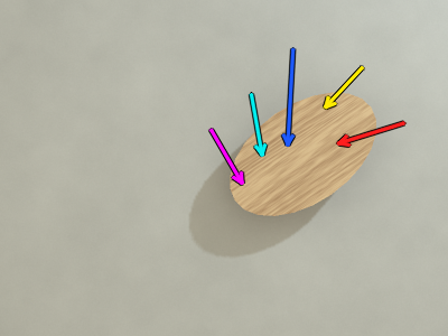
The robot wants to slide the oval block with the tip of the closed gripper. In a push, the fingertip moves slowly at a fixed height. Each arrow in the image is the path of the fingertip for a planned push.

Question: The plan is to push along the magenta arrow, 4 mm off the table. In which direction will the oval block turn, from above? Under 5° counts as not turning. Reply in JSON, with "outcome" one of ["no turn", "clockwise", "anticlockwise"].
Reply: {"outcome": "anticlockwise"}
